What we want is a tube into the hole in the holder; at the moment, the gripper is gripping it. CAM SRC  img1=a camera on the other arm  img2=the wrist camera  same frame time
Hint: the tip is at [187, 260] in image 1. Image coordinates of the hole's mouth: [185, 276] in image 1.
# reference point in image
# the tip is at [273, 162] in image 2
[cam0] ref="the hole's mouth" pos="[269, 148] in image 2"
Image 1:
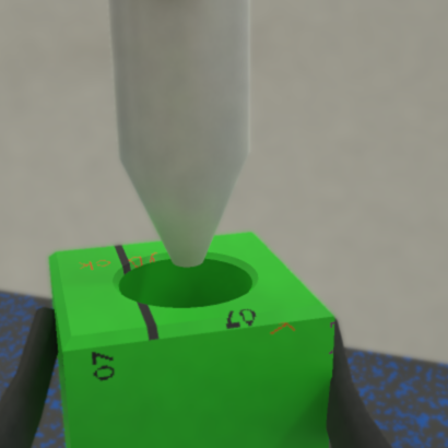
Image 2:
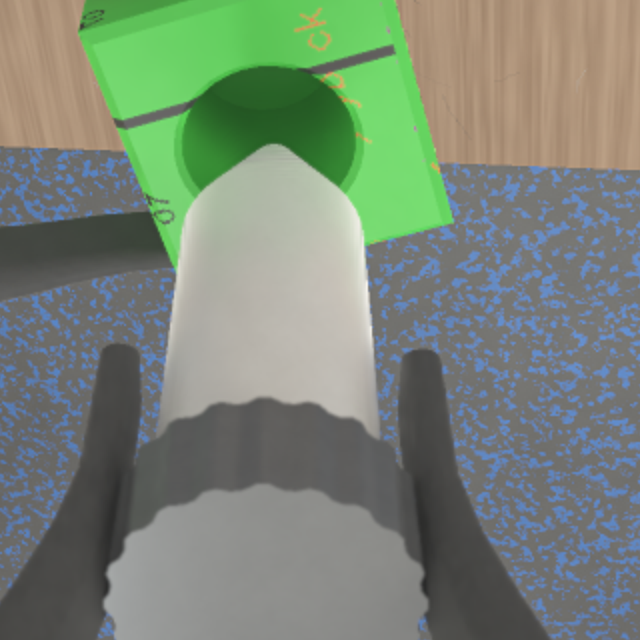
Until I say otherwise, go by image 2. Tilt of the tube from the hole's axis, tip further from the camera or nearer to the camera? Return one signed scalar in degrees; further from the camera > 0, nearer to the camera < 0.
0
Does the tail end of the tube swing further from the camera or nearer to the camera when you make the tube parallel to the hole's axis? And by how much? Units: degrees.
0°
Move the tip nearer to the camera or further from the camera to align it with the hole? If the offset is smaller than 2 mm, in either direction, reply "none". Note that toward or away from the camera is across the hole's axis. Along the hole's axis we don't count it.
none
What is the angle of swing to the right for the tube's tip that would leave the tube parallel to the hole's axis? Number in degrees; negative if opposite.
-2
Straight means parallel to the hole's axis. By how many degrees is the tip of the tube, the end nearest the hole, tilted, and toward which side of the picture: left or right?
2° to the right
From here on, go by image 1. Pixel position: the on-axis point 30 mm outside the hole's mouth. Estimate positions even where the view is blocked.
[180, 99]
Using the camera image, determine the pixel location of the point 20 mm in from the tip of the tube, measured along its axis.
[183, 145]
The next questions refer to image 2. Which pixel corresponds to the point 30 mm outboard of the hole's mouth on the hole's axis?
[275, 281]
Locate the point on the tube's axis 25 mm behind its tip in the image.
[271, 272]
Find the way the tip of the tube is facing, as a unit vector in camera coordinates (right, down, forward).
[0.02, -0.53, 0.85]
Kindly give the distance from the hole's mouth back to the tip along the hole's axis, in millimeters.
2.8
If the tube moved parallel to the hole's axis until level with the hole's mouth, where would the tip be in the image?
[273, 151]
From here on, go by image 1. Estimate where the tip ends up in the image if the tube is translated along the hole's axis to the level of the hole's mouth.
[188, 275]
